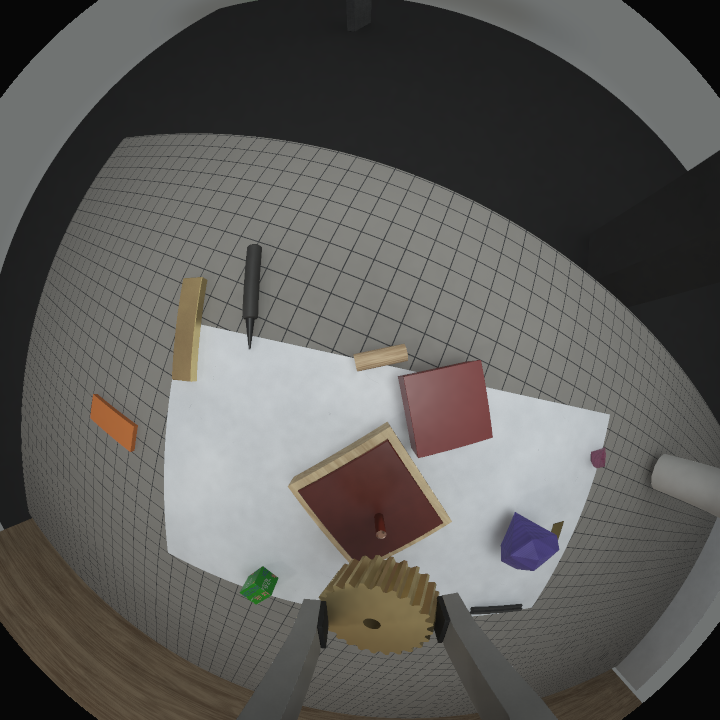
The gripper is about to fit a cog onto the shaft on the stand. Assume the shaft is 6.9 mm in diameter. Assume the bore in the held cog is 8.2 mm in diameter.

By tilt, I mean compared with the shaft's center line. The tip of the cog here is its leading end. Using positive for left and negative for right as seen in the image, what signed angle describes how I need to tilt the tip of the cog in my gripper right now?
19.3°

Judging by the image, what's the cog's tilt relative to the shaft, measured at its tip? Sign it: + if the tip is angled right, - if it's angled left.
19.3°

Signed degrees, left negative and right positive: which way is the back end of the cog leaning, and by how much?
-19.3°

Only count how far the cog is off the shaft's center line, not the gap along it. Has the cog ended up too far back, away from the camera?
Yes

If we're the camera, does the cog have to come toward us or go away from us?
toward us

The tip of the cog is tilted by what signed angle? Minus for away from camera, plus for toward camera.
-3.2°

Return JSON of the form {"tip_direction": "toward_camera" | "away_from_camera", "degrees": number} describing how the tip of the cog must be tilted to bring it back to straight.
{"tip_direction": "toward_camera", "degrees": 3.2}

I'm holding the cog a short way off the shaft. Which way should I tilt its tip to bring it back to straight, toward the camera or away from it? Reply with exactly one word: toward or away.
toward

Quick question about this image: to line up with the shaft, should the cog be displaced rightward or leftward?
It should be displaced rightward.

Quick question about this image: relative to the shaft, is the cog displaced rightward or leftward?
It's displaced leftward.

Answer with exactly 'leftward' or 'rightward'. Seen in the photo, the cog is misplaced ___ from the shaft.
leftward
